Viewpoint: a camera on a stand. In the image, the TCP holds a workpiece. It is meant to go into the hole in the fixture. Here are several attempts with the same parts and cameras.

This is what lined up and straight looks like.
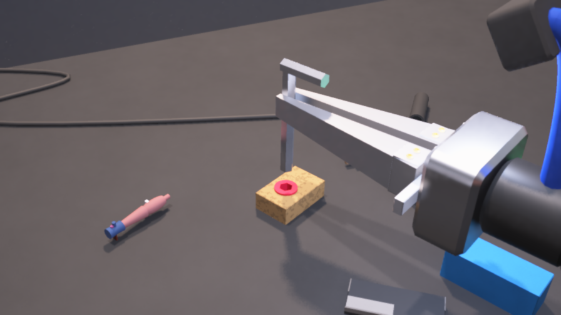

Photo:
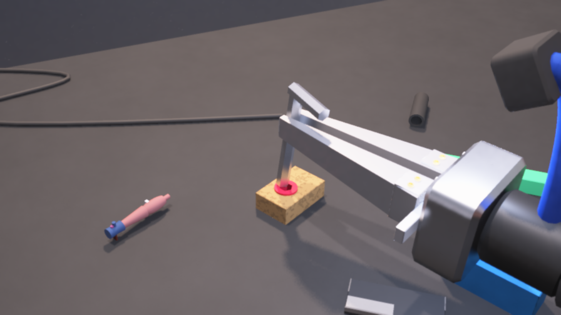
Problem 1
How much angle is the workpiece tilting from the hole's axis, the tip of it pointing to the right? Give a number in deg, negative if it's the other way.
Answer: -5.7
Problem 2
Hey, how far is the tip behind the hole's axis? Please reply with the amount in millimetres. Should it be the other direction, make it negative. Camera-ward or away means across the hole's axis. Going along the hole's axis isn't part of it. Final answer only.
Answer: +2.9
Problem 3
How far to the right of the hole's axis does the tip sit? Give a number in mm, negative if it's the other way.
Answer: -2.8
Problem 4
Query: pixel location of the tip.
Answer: (282, 183)

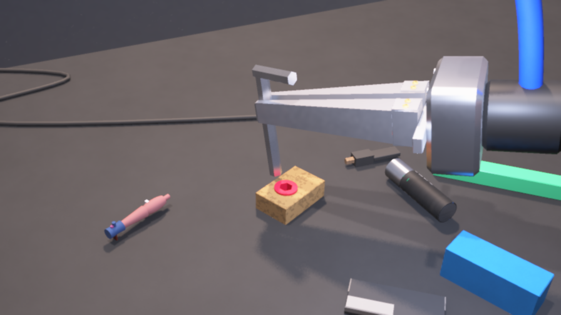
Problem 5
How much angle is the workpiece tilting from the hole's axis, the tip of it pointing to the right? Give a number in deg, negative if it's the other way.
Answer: +8.1
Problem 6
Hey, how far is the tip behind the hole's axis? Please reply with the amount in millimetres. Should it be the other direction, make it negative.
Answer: +13.3
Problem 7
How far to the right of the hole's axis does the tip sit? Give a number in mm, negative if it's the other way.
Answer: -7.8
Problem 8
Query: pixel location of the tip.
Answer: (276, 174)

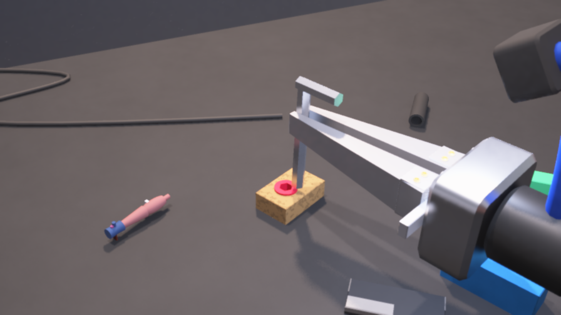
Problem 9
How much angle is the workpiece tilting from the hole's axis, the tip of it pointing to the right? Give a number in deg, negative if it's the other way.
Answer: -1.3
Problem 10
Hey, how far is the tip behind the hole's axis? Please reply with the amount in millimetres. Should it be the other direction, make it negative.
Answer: -2.5
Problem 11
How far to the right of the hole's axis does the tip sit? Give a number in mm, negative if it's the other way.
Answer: +8.7
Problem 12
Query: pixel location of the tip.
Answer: (297, 185)

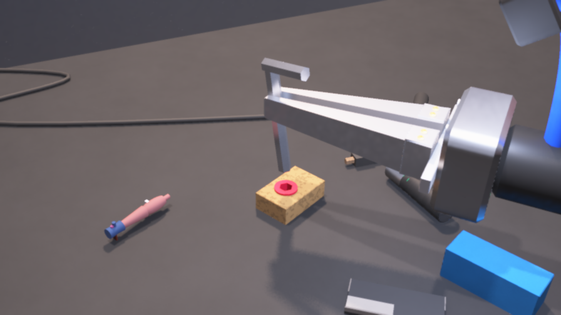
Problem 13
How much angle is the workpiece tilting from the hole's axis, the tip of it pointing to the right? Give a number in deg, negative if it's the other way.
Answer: +7.8
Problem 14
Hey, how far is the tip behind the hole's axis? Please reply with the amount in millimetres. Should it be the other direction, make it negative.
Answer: -1.2
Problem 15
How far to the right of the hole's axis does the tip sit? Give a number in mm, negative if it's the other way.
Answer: -1.1
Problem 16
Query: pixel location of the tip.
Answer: (285, 169)

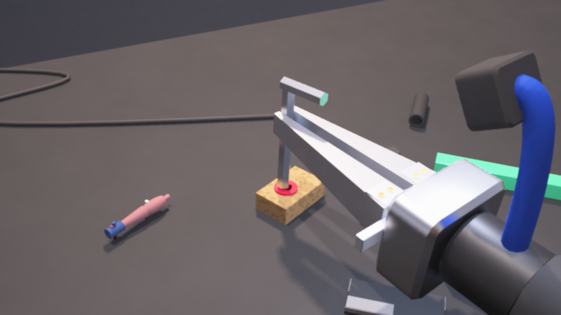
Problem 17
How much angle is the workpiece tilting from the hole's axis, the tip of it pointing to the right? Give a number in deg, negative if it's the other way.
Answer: -1.6
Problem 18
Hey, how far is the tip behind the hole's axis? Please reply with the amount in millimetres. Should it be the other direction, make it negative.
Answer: -1.2
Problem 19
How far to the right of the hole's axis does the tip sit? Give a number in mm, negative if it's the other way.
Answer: -2.2
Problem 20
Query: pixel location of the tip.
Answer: (283, 185)

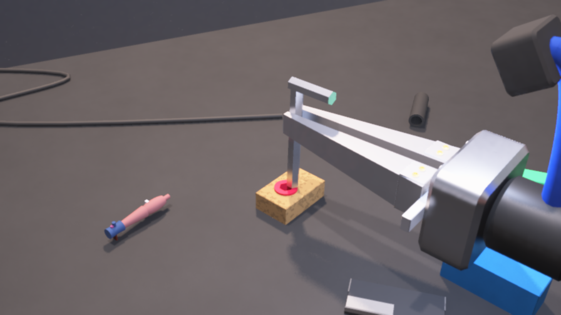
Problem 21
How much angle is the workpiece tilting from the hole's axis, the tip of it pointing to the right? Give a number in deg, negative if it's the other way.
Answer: -0.4
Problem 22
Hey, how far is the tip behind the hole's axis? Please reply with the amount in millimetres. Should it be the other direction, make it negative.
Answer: +1.6
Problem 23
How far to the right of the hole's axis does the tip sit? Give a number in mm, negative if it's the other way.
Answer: +5.0
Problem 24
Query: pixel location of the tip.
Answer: (292, 185)

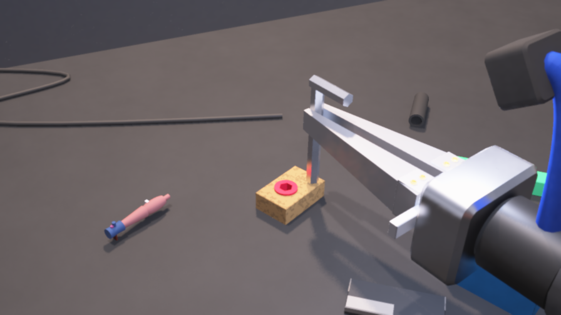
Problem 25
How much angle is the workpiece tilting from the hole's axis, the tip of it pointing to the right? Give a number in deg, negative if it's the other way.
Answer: 0.0
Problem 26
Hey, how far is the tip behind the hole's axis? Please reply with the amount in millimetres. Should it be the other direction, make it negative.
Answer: +9.1
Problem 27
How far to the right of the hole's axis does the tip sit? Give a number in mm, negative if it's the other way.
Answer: +19.9
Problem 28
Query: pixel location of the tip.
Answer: (312, 180)
